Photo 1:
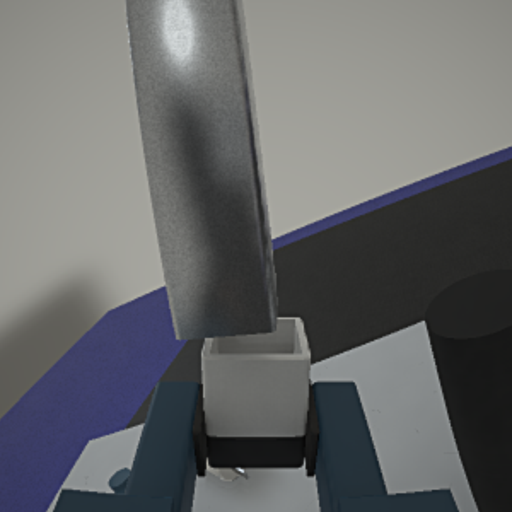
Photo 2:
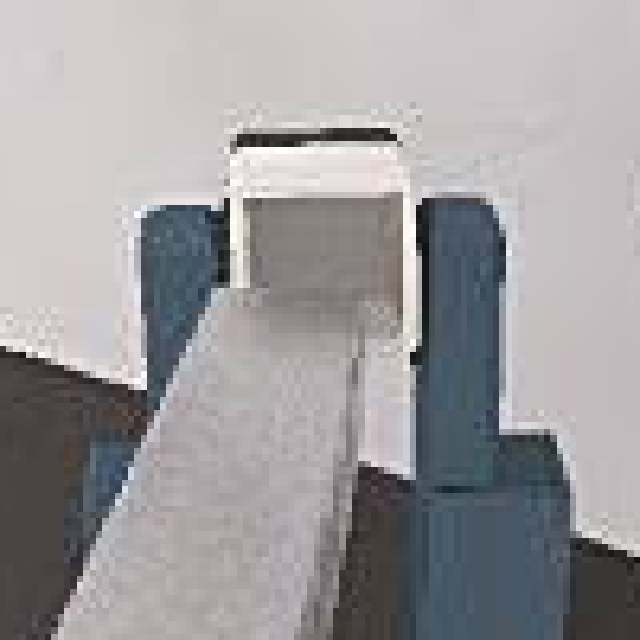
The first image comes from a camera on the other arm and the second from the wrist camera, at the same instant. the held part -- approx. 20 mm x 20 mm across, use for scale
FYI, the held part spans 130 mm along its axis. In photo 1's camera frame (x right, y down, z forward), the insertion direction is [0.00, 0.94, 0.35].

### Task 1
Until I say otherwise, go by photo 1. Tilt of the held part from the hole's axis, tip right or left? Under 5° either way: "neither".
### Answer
Right
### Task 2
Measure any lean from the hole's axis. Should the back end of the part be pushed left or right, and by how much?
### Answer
Right, 6.7°
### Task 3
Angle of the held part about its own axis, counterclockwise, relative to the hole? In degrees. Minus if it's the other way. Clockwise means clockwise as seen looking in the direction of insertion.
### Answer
-3.5
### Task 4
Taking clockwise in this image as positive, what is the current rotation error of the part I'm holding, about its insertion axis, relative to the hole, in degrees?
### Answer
+3.5°
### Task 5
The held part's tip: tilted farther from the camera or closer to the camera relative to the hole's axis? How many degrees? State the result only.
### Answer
Closer, 0.5°
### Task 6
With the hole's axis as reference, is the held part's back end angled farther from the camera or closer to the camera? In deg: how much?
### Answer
Farther, 0.5°
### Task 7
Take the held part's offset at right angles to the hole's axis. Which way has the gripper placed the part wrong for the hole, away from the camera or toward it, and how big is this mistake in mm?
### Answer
Toward the camera, 9.5 mm.
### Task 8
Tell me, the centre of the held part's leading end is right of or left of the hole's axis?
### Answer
Left
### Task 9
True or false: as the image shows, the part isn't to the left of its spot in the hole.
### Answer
False
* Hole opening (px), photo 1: (255, 335)
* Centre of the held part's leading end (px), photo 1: (230, 317)
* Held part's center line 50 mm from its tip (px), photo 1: (197, 75)
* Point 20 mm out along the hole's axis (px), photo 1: (255, 253)
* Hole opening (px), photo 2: (325, 271)
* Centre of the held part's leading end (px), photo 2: (288, 364)
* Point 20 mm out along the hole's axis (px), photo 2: (332, 320)
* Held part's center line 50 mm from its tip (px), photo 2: (238, 535)
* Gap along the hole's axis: 8.5 mm
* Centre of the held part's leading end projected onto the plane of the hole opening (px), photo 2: (286, 342)
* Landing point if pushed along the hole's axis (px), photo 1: (231, 353)
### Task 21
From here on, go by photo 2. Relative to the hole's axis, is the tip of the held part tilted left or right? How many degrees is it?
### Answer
Right, 6.7°
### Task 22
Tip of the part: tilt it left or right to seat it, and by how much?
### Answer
Left by 6.7°
